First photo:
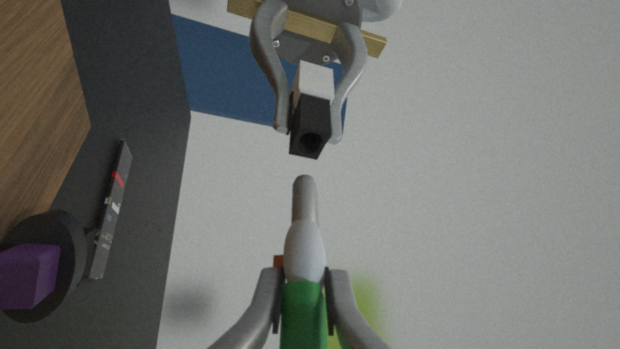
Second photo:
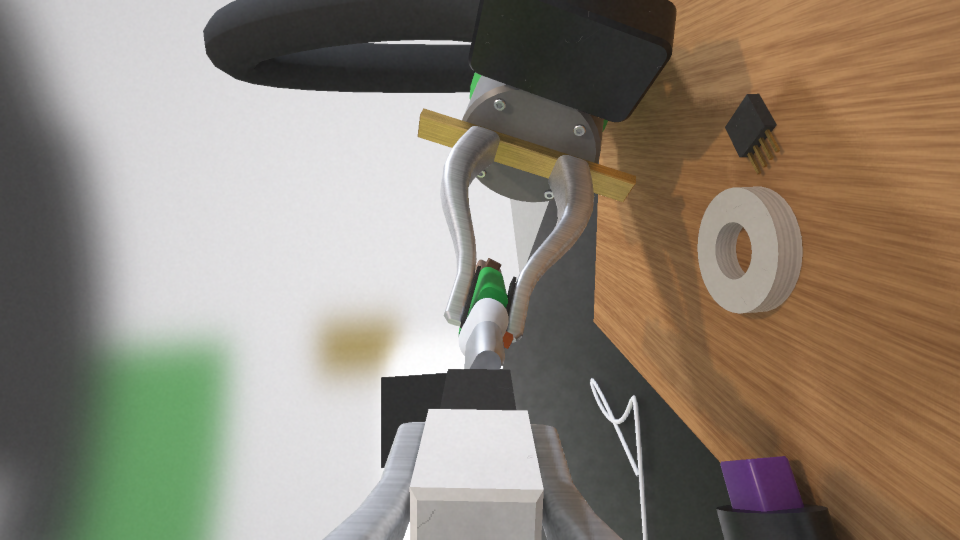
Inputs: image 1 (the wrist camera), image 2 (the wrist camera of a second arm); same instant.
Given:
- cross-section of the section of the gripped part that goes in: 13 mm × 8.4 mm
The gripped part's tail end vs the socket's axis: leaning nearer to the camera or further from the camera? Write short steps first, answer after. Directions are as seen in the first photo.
If it were straight, the gripped part would be seen about 56° from end-on
It's seen about 54° from end-on
Its tail end leans 56 - 54 = 2° nearer to the camera, so its tip points further from the camera
Answer: nearer
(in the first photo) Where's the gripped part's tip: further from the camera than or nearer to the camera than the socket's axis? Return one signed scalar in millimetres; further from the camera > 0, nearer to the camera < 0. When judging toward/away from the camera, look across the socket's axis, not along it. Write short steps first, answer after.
The first photo: tip at (305, 183), socket at (309, 144)
The second photo: tip at (484, 368), socket at (478, 408)
Let g be the gap along the axis, d the offset away from the first photo's camera, and s the offset to the right in the first photo
s ≈ -1.1 mm
In the first photo it looks 14.1 mm out along the axis: 0.75 g + 0.66 d = 14.1
In the second photo it looks 9.5 mm out along the axis: 0.45 g - 0.85 d + 0.25 s = 9.5
Solving: g = 19.7 mm, d = -1.1 mm
Answer: -1.1
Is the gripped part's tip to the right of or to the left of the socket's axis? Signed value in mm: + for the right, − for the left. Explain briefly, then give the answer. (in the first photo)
Tip at (305, 183), socket at (309, 144)
Gap along the axis ≈ 19.6 mm
Pushed straight in, it lands at (306, 142)
Its miss has a component of 2.7 px to the left
Scale that way ≈ 2.47 px/mm
Offset = 2.7 / 2.47 = 1.1 mm
Answer: -1.1
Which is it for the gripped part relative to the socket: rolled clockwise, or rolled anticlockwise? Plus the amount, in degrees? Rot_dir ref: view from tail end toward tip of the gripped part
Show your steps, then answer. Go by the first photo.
Across its tip, its midline runs from (296, 183) to (314, 182)
Matched to the socket, that would run from (296, 181) to (314, 184)
So it's rolled about 26° anticlockwise
Answer: anticlockwise, 26°
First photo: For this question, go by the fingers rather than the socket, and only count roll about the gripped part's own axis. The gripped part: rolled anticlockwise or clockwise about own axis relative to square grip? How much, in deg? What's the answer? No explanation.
anticlockwise, 10°
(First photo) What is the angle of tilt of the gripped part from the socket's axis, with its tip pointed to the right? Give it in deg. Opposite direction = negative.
-1
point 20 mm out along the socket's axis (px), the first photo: (308, 185)
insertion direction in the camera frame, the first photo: [0.01, -0.82, 0.58]
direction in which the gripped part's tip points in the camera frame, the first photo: [-0.01, -0.79, 0.61]
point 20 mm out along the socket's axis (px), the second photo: (478, 370)
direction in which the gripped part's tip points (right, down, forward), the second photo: [0.00, 0.22, -0.98]
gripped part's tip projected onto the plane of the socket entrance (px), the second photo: (484, 405)
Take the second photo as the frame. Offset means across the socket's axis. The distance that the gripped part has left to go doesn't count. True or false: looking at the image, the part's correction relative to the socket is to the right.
False
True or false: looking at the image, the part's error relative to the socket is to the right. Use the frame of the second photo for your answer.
True
